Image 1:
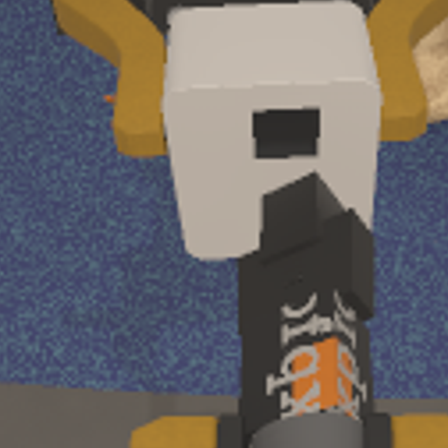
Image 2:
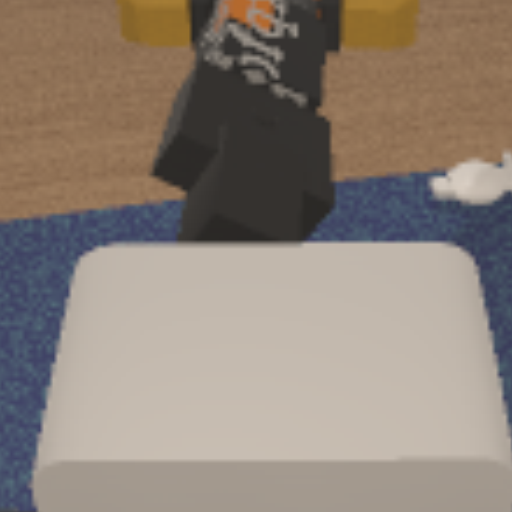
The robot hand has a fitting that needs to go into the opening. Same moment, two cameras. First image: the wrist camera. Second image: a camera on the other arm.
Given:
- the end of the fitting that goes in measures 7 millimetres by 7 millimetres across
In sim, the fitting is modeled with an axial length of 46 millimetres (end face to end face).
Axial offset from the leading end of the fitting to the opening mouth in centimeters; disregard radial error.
0.96 cm
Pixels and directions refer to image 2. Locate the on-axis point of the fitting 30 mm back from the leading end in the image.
(262, 30)
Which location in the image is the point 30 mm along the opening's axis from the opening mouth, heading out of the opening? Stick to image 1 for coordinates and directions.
(302, 346)
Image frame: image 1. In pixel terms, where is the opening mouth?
(286, 134)
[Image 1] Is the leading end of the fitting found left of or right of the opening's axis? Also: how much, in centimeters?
right, 0.15 cm
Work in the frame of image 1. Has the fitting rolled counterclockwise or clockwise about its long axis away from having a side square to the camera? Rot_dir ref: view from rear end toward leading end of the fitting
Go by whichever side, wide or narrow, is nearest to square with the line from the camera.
counterclockwise
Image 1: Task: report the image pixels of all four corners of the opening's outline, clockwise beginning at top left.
(251, 110), (319, 107), (318, 156), (254, 159)
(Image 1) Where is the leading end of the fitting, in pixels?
(305, 201)
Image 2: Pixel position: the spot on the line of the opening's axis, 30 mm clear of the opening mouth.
(259, 91)
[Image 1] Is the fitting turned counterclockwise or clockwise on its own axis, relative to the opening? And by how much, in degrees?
counterclockwise, 31°
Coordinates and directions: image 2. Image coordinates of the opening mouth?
(252, 333)
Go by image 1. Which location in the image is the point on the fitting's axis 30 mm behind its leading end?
(307, 429)
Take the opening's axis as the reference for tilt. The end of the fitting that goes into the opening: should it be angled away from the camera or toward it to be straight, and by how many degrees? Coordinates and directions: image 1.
Toward the camera, 5°
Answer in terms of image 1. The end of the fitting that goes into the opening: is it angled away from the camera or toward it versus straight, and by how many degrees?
Away from the camera, 5°
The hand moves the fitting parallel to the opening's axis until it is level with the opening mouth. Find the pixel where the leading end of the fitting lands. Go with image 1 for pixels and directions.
(299, 144)
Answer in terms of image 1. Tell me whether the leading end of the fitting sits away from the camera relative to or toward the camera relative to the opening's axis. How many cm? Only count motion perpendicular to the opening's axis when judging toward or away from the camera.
away, 0.18 cm
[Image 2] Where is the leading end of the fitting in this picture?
(234, 257)
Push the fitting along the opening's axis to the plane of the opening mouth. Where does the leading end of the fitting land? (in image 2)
(230, 352)
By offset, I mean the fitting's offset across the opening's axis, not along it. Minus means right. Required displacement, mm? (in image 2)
-1.5 mm
